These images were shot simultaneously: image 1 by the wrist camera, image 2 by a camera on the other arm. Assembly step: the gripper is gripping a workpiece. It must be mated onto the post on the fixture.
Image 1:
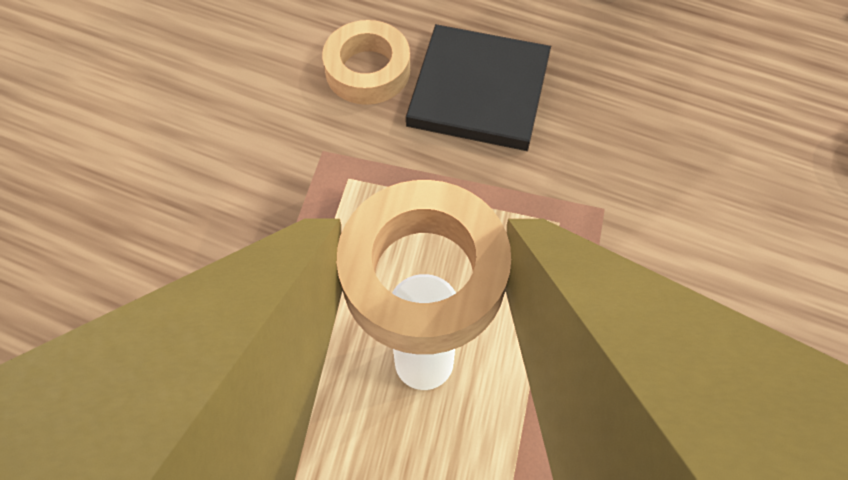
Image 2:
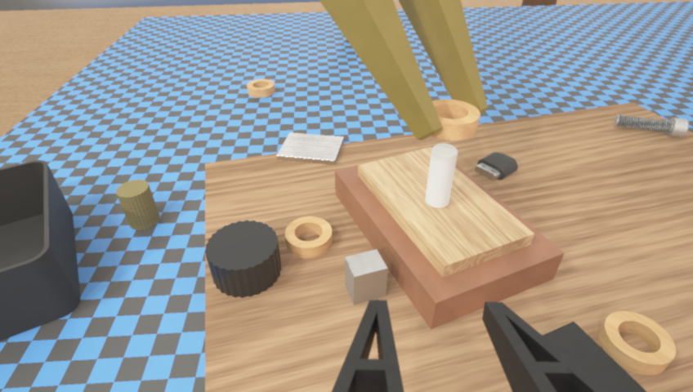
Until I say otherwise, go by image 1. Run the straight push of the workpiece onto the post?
Yes. It's lined up and straight, so slide it straight on.
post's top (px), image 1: (423, 304)
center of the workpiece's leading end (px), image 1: (424, 276)
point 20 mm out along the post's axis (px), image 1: (423, 266)
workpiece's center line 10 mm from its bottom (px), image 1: (423, 255)
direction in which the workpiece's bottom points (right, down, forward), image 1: [0.00, 0.45, 0.89]
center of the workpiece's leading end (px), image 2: (448, 127)
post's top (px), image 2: (445, 148)
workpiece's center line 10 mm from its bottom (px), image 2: (450, 111)
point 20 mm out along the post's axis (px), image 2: (449, 119)
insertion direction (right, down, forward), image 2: [0.01, 0.80, 0.60]
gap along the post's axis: 15 mm
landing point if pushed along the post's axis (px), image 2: (445, 148)
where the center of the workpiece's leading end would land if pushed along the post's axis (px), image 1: (424, 304)
